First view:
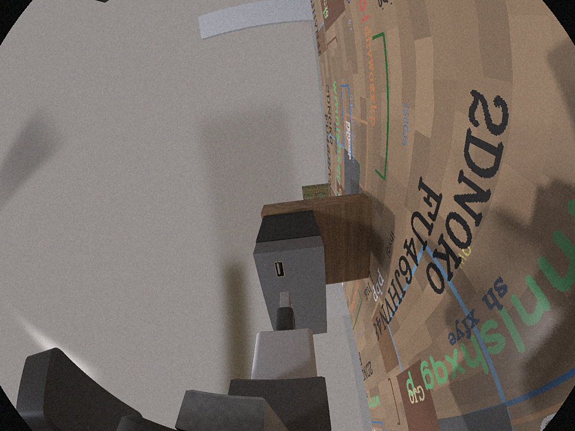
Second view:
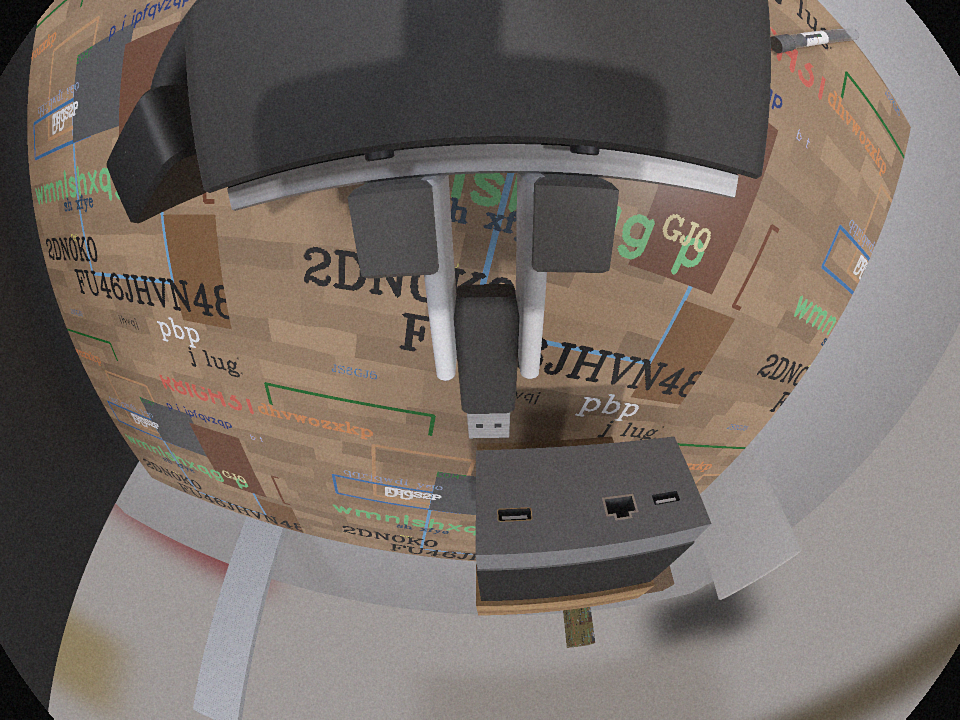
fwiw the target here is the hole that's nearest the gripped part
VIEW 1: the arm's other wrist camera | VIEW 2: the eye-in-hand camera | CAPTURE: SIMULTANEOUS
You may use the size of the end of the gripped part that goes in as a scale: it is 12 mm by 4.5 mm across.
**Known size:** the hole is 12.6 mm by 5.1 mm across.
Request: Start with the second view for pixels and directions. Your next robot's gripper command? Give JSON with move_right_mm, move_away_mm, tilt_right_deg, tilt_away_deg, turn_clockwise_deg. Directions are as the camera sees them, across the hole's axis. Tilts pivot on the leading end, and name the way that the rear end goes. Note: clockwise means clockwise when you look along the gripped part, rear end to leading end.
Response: {"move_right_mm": 9.5, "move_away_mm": -5.6, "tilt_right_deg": 0, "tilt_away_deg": 0, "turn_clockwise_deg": 0}
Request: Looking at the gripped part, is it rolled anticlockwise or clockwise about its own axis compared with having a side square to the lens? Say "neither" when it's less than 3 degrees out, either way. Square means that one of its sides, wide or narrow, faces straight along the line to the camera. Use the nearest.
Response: neither
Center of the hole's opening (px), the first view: [279, 269]
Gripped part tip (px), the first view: [286, 299]
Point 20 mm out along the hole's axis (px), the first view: [278, 287]
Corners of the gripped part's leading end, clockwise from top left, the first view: [280, 291], [289, 291], [291, 307], [283, 307]
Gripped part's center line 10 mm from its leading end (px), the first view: [286, 313]
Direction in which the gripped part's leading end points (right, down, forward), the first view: [0.00, -0.35, 0.94]
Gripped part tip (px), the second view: [488, 432]
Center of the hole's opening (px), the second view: [514, 514]
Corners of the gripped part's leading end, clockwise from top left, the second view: [469, 427], [508, 426], [509, 438], [468, 438]
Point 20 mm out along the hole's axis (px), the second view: [517, 488]
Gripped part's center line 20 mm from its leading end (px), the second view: [487, 382]
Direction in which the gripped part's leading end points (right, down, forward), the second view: [0.03, 0.80, 0.61]
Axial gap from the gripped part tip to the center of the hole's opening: 42.2 mm
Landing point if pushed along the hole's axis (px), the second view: [490, 501]
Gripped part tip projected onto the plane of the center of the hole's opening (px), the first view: [286, 257]
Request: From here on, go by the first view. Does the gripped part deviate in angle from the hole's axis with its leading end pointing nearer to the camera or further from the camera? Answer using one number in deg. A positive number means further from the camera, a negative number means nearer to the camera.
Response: 0
